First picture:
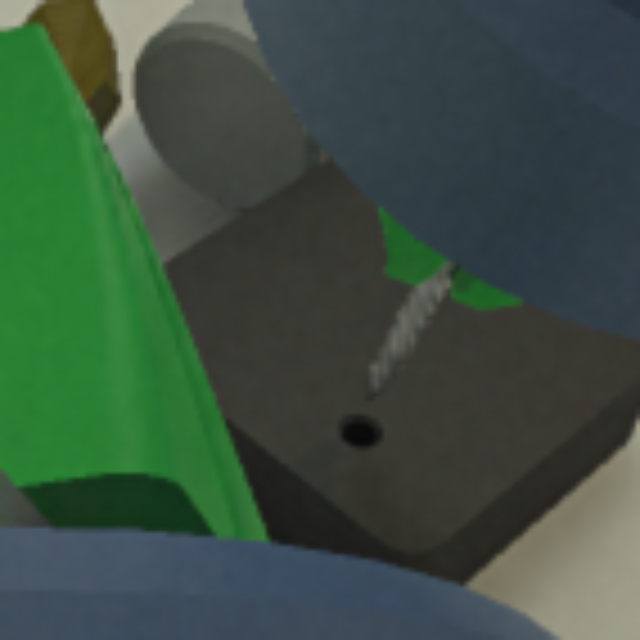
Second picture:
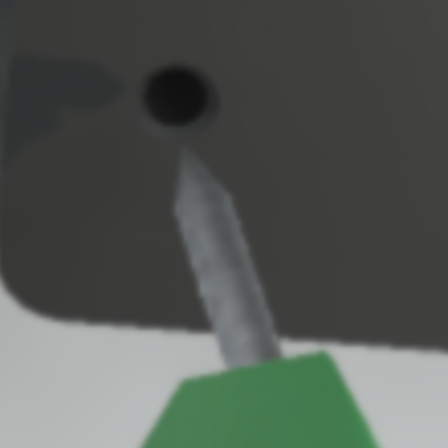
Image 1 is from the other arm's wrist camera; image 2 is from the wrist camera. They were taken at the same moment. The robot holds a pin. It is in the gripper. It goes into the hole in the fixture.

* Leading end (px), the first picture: (367, 401)
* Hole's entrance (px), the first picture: (360, 431)
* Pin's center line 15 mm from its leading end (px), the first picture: (406, 330)
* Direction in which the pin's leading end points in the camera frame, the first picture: [-0.26, 0.65, 0.71]
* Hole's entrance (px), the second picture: (176, 103)
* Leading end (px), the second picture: (184, 150)
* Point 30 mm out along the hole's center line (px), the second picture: (227, 333)
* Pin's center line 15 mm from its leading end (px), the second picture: (232, 294)
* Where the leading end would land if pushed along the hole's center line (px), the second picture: (174, 105)
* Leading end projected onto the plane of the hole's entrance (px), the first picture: (360, 432)
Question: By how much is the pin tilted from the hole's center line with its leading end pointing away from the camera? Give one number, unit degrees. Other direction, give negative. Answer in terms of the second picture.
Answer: -11
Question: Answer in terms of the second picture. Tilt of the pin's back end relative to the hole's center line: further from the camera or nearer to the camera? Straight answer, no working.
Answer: Further
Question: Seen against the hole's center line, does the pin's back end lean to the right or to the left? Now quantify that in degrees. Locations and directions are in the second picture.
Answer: 4° right
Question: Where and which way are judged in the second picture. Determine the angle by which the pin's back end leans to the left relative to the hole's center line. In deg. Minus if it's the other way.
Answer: -4
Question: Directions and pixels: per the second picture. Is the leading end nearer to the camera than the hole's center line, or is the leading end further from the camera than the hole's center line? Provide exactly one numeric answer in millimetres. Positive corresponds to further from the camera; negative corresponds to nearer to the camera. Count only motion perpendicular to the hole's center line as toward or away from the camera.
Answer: 0
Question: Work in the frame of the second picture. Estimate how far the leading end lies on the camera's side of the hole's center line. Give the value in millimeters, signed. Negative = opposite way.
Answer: 0
